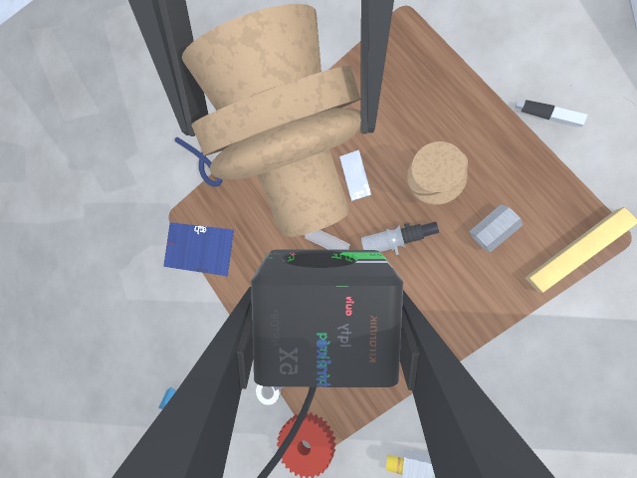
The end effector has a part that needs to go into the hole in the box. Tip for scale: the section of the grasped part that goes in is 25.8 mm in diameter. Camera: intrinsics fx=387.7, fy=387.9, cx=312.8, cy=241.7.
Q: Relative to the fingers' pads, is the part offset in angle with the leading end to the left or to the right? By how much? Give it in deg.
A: 18.0° right

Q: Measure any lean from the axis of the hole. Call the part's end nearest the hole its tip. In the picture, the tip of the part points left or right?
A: right

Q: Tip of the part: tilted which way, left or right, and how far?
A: 19.1° to the right

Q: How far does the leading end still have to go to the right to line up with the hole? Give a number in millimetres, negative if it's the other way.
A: +1.8

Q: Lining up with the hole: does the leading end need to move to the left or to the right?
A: right

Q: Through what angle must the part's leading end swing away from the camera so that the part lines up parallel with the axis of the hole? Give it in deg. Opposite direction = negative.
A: -4.9

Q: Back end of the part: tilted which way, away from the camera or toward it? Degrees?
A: Toward the camera, 4.9°

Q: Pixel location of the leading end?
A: (315, 223)

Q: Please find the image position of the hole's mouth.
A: (320, 258)

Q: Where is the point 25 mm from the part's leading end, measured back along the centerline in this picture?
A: (290, 154)

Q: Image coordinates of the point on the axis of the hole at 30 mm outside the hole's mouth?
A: (320, 175)

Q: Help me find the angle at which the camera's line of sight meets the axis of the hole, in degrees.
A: 77.1

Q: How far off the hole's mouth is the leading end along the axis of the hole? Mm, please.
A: 13.4 mm

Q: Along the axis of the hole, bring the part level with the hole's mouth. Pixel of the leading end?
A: (315, 260)
